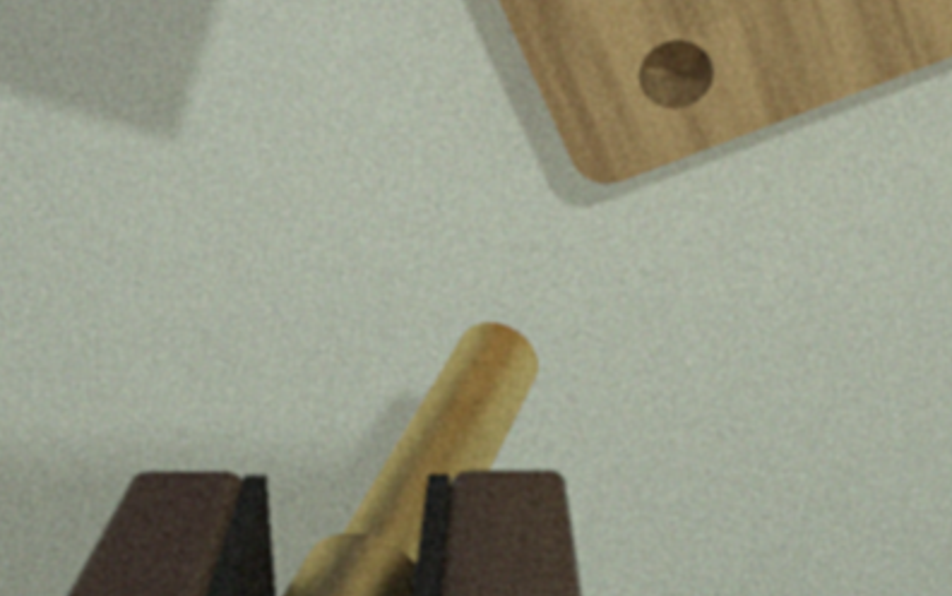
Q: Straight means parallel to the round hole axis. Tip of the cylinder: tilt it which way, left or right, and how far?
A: 18.6° to the left
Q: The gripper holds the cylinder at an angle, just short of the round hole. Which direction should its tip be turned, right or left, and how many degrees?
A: Left, 18.6 degrees
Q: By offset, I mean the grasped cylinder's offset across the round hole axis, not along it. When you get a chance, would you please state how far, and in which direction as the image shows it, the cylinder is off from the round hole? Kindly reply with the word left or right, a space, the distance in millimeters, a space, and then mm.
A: left 20.1 mm
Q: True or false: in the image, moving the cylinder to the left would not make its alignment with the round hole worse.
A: False
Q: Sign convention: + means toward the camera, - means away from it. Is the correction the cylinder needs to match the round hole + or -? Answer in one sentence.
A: The correction is +.
